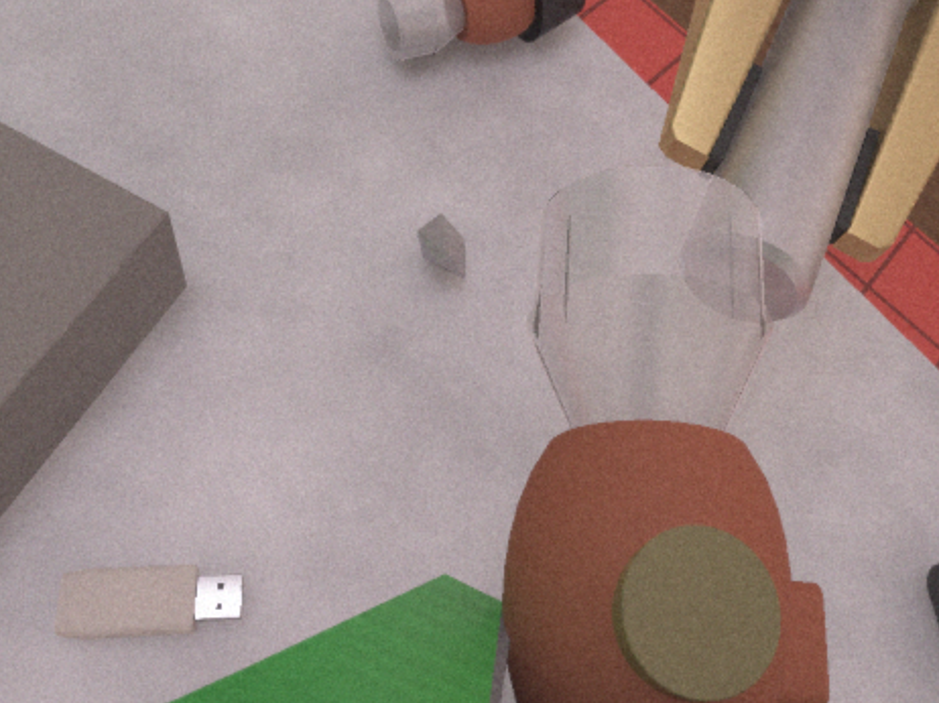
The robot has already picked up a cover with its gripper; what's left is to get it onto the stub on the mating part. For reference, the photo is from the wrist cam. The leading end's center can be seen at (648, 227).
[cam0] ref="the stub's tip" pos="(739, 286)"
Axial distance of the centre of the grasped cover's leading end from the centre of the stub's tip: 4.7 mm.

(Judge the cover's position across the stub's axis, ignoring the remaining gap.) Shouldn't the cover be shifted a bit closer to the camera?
No

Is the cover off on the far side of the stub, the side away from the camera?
No

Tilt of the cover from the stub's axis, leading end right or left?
Left

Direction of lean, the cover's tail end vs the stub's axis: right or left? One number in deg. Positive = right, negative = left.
21

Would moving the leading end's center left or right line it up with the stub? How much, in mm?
Right, 13.1 mm

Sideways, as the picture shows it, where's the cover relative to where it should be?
Too far left

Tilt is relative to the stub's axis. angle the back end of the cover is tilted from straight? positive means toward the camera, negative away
-5°

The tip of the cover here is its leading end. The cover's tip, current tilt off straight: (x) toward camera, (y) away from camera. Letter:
x
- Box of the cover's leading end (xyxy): [540, 163, 760, 279]
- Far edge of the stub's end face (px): (724, 315)
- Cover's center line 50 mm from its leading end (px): (644, 675)
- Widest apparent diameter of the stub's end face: 117 px
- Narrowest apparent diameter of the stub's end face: 68 px
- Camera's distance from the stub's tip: 11.8 cm
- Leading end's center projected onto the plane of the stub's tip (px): (662, 198)
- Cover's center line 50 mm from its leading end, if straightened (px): (463, 625)
